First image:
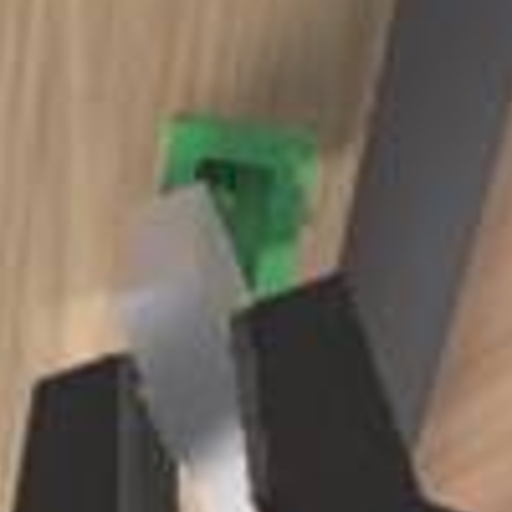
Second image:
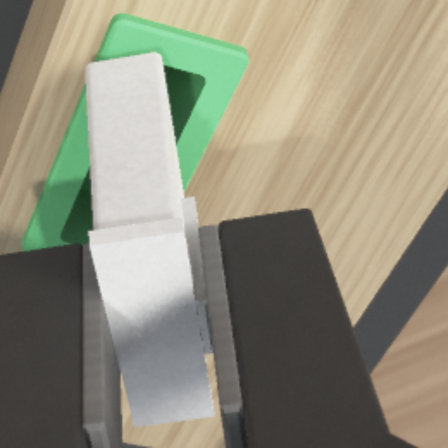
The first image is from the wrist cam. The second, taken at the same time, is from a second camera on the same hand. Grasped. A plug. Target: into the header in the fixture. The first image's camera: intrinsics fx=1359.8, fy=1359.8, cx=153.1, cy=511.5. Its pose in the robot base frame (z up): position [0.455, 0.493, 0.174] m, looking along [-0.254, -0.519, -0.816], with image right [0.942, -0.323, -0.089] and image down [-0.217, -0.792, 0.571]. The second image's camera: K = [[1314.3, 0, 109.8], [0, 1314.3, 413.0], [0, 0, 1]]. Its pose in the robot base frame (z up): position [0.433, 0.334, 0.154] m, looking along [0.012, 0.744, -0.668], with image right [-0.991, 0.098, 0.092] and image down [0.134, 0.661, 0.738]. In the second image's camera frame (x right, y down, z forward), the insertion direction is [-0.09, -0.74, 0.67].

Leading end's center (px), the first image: [212, 298]
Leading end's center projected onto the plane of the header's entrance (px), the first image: [213, 294]
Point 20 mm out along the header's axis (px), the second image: [148, 275]
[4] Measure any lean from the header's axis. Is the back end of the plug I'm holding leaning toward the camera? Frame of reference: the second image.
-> No.
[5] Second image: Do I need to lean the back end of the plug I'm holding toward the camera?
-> Yes.
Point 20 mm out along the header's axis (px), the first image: [208, 356]
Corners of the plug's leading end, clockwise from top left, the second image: [83, 62], [160, 49], [189, 228], [122, 239]
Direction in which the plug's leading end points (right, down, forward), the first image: [0.06, -0.52, 0.86]
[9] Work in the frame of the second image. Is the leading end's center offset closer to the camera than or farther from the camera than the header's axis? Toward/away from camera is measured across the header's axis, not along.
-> Closer
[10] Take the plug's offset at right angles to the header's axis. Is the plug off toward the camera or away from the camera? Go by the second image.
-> toward the camera
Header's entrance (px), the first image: [218, 274]
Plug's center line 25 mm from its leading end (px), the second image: [154, 306]
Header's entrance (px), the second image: [129, 162]
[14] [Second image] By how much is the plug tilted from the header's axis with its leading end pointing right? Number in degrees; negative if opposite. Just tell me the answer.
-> +3.2
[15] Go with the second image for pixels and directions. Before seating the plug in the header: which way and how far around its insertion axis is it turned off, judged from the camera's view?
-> counterclockwise 29.9°
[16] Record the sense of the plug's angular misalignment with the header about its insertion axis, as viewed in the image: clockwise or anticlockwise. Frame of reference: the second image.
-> anticlockwise
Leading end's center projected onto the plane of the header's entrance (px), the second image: [139, 145]
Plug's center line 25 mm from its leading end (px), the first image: [208, 392]
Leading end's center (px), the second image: [139, 151]
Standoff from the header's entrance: 1 mm
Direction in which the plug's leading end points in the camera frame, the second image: [-0.05, -0.78, 0.63]
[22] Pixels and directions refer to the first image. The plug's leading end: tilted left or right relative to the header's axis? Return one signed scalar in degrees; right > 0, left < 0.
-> -1.5
